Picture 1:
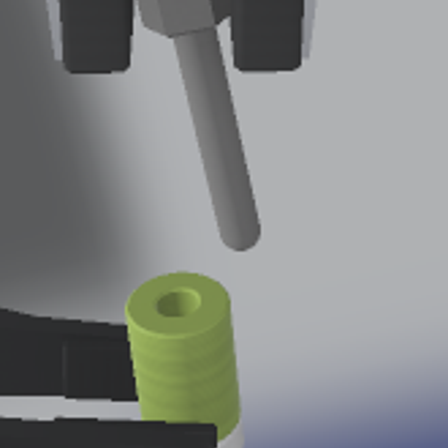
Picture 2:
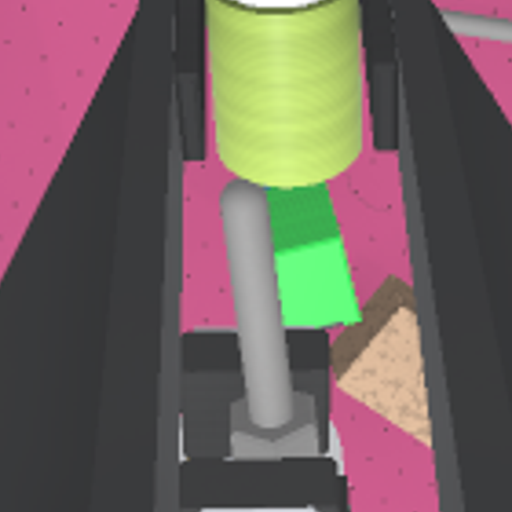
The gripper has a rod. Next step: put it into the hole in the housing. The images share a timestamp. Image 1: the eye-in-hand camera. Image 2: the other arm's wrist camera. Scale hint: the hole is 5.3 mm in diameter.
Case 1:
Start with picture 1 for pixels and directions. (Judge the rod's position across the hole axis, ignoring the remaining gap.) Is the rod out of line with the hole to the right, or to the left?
right
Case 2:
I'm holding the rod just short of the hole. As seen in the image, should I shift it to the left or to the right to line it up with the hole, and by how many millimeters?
To the left, 8.6 mm
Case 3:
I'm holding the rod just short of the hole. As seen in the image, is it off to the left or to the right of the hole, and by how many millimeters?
To the right, 8.6 mm
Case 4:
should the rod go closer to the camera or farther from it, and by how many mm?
farther from the camera, 5.3 mm
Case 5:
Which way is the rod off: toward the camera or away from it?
Toward the camera, 5.3 mm.
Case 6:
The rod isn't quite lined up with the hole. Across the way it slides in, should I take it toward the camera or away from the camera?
away
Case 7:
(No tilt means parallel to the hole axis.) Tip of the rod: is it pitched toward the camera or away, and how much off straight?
Toward, 4°
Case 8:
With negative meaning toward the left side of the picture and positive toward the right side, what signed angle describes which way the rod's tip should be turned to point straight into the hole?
-7°
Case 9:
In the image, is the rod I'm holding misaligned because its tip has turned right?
Yes
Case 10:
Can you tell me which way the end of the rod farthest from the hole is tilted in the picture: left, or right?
Left
